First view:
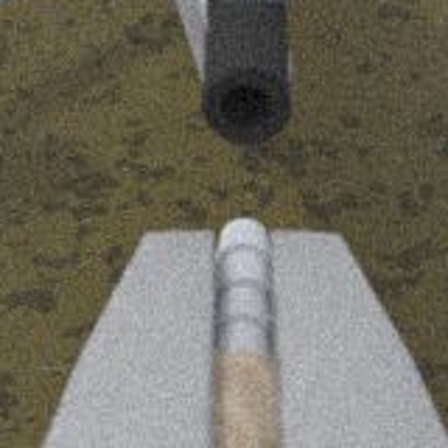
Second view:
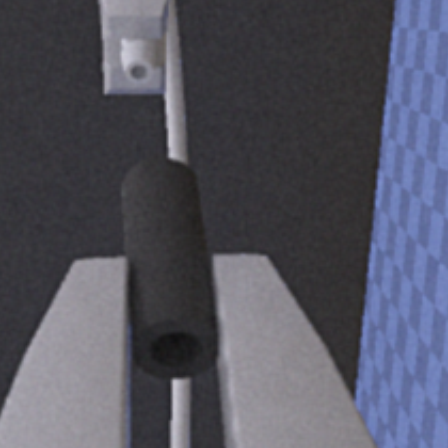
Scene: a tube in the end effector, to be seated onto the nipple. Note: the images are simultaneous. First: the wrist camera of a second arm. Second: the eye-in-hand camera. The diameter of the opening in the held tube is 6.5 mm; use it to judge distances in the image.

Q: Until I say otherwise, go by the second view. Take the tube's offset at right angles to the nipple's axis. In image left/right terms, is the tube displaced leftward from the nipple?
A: No
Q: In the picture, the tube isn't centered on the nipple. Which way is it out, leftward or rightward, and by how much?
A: Rightward, 2.8 mm
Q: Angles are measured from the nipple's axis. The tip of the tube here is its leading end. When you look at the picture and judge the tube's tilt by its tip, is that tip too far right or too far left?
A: The tip is too far left.
